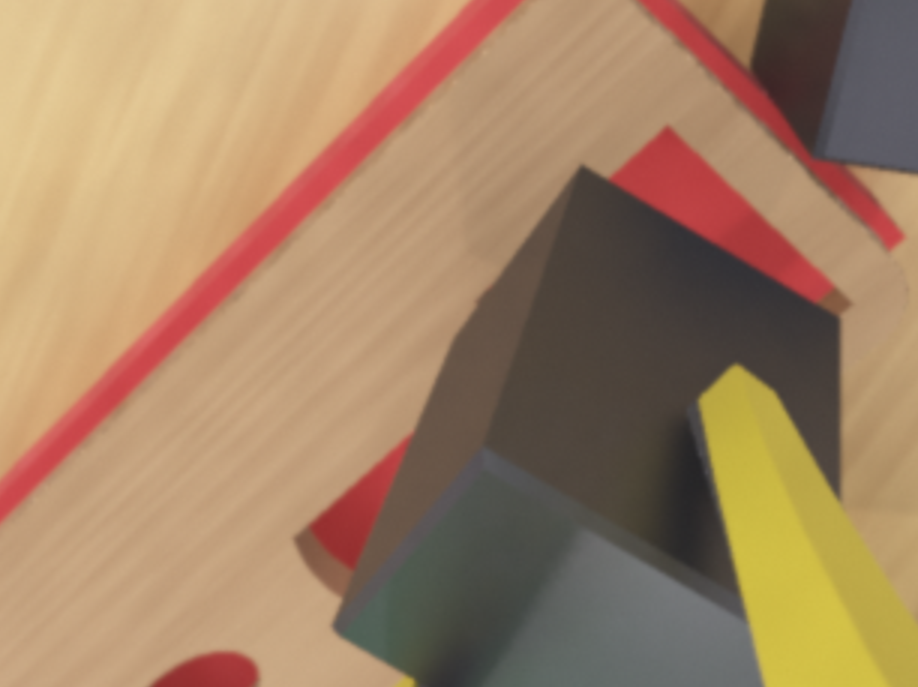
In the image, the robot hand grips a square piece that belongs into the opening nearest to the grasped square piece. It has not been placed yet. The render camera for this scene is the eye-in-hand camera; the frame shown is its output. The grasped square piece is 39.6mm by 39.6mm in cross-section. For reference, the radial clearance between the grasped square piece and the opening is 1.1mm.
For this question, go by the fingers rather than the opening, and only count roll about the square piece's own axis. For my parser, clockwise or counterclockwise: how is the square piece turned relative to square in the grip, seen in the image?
counterclockwise
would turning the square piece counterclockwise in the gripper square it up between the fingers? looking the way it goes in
no
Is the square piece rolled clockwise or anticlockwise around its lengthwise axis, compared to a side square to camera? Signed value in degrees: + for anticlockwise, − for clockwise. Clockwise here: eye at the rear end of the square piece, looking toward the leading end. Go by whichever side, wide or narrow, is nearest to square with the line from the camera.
-22
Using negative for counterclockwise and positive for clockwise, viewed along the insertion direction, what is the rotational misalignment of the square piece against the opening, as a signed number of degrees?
-15°
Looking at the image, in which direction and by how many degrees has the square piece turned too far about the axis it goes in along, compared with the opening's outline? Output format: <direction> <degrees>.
counterclockwise 15
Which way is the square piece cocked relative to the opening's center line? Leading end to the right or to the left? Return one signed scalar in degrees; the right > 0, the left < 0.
+16
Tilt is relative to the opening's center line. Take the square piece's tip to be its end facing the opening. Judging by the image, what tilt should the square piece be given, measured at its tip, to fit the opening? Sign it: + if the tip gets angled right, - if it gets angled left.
-16°
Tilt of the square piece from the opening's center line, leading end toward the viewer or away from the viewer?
Toward
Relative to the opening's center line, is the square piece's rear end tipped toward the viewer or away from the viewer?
Away
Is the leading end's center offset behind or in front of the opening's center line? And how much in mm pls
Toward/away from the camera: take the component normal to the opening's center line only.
In front, 6.2 mm
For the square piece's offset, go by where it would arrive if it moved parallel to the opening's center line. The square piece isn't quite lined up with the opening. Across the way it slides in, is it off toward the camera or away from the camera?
toward
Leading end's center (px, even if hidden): (634, 323)
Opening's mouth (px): (661, 303)
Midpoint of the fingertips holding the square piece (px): (567, 543)
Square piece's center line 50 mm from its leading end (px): (561, 645)
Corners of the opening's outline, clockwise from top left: (473, 302), (667, 124), (854, 303), (656, 464)
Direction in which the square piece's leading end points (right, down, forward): [0.27, -0.50, 0.82]
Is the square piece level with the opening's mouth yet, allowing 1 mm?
No
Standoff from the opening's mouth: 15.6 mm
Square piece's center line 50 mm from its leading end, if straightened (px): (679, 577)
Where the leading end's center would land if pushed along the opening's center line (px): (625, 272)
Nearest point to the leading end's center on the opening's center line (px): (674, 355)
